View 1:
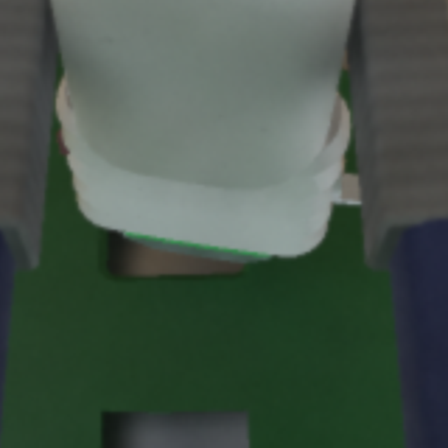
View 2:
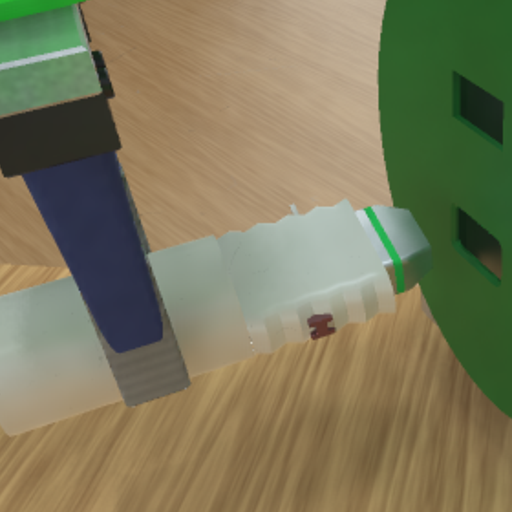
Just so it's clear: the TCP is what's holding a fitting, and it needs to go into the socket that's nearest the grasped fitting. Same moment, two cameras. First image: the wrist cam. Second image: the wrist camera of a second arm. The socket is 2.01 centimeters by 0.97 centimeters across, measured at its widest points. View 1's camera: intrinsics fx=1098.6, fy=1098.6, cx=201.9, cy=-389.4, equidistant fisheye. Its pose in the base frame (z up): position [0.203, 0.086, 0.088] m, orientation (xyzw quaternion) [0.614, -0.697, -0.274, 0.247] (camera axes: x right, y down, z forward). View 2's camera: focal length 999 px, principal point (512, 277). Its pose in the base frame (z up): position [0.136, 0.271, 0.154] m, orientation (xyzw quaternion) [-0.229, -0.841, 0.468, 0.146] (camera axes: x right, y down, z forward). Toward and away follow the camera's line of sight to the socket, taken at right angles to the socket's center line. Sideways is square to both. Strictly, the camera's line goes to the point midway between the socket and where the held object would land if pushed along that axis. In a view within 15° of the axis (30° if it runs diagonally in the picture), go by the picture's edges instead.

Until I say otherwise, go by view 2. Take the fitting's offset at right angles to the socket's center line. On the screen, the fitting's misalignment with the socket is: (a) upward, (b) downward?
(a) upward

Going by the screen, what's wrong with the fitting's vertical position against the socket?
It's high

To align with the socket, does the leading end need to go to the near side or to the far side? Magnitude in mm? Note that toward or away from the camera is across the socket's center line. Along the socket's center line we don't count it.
near side, 3.7 mm

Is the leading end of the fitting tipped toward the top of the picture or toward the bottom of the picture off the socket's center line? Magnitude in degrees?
up, 2°

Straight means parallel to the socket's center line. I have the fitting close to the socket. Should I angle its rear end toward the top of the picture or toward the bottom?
Top

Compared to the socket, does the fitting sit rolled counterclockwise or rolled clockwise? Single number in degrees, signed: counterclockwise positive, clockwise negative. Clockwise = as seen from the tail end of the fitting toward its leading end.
-10

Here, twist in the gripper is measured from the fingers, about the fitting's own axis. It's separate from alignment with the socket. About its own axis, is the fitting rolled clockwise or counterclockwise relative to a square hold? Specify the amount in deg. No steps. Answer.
clockwise, 10°

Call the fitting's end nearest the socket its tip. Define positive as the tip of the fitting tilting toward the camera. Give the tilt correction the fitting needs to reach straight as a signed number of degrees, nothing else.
-10

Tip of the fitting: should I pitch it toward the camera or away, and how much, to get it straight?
Away, 10°
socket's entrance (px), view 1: (173, 242)
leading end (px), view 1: (202, 234)
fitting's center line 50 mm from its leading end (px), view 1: (202, 51)
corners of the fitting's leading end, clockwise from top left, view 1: (156, 205), (256, 221), (249, 263), (147, 247)
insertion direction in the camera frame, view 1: [0.12, 0.72, 0.68]
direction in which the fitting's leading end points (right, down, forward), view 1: [0.00, 0.81, 0.59]
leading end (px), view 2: (420, 238)
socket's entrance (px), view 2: (475, 244)
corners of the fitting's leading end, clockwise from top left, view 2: (407, 207), (431, 246), (433, 269), (410, 230)
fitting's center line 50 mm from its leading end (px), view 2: (183, 310)
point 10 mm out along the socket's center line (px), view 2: (433, 255)
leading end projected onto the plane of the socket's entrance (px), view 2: (462, 227)
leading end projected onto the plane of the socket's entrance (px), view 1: (211, 251)
